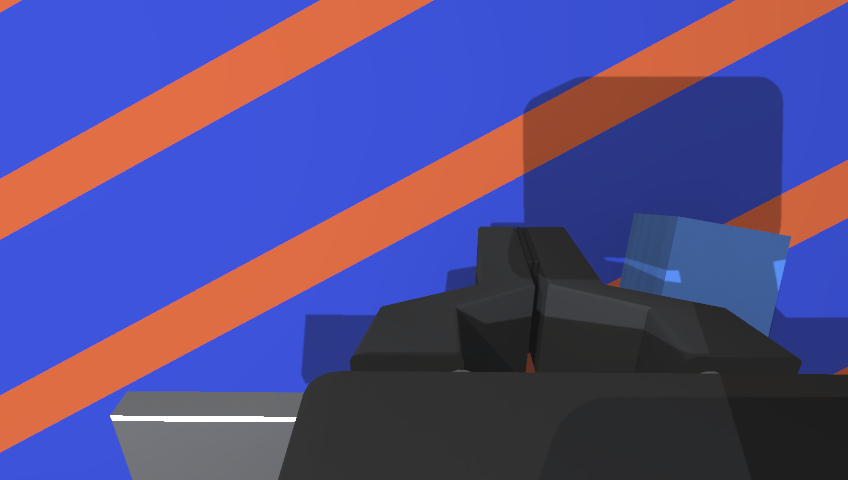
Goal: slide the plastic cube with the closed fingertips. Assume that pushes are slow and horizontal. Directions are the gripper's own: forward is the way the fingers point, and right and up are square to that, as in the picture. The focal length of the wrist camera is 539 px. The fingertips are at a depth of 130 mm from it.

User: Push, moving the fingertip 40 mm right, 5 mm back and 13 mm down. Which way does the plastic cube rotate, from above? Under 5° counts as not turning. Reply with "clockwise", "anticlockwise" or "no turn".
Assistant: anticlockwise
